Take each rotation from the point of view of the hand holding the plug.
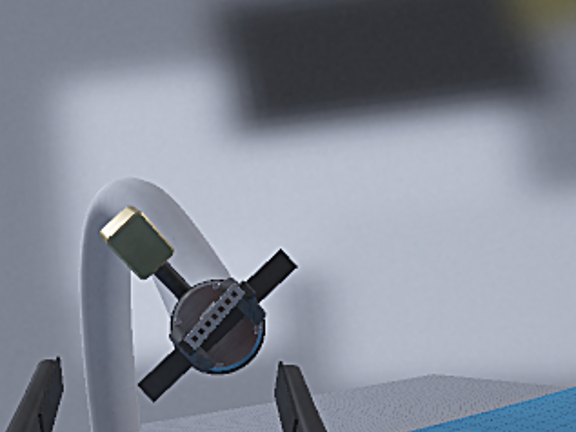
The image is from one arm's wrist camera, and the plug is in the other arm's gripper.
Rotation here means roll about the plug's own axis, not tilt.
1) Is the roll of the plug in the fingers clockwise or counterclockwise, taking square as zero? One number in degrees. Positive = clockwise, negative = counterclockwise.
+5
